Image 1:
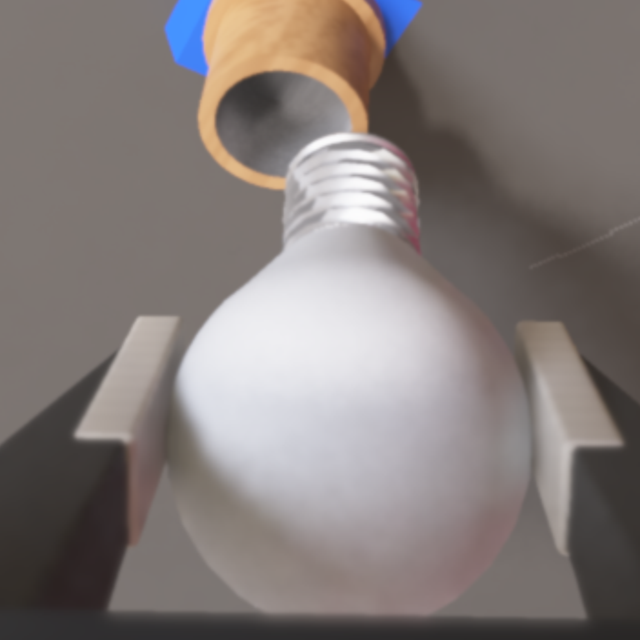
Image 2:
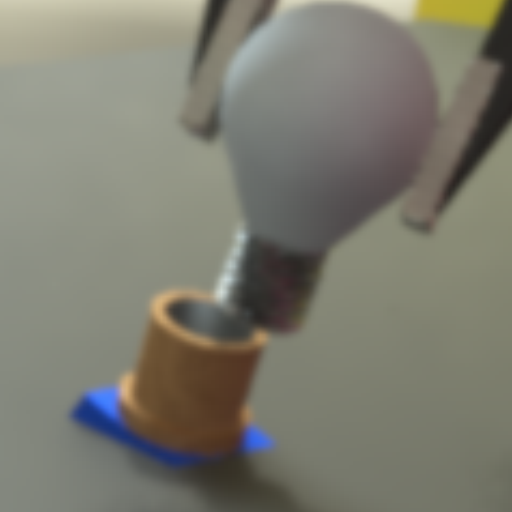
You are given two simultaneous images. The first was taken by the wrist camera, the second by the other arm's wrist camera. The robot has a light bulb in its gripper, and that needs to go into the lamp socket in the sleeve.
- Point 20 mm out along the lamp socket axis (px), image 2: [239, 222]
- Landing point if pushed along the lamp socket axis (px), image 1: [353, 146]
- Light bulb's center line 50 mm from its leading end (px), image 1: [347, 539]
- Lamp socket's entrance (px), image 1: [282, 126]
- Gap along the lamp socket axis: 6.5 mm
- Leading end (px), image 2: [259, 312]
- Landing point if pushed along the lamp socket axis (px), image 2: [249, 344]
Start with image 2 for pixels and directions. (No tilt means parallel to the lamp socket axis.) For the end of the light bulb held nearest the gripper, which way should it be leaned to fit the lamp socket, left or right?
left
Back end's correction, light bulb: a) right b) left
b
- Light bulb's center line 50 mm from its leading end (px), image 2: [351, 48]
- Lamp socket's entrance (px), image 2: [210, 320]
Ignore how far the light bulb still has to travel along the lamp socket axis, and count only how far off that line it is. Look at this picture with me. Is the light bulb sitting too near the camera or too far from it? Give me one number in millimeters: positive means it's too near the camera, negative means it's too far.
+5.2 mm
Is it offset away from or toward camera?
Toward
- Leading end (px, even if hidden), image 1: [351, 178]
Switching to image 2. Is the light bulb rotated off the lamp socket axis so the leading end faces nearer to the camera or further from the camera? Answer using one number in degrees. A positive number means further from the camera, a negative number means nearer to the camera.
1
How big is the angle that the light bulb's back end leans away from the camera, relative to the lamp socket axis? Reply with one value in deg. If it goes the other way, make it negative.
-1
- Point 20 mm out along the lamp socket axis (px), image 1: [267, 232]
